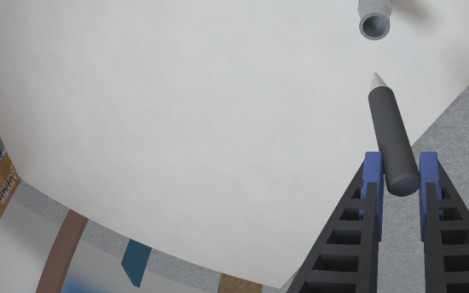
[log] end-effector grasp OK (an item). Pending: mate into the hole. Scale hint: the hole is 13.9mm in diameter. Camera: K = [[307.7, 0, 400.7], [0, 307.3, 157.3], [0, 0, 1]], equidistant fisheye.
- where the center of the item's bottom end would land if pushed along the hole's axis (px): [375, 41]
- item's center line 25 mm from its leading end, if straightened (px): [375, 103]

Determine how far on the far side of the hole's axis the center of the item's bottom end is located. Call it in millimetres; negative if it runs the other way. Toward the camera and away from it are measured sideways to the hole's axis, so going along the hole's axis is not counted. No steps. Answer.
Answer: 9.6

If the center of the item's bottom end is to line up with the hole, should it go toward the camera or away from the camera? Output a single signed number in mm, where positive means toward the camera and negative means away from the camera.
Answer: 9.6
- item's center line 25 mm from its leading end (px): [383, 103]
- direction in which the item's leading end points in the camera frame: [-0.20, -0.72, 0.66]
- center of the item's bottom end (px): [375, 74]
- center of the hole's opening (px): [374, 26]

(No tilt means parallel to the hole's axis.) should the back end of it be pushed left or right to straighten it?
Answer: left
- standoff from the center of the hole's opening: 40.0 mm
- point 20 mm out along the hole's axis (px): [374, 40]

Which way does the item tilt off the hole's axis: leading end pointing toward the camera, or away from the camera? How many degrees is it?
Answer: 1 deg toward

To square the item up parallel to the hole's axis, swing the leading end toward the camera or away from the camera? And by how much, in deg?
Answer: 1 deg away
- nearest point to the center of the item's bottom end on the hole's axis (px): [374, 57]

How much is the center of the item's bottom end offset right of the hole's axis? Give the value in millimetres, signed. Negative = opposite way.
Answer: 0.6

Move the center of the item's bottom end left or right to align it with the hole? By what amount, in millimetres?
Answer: 0.6 mm left
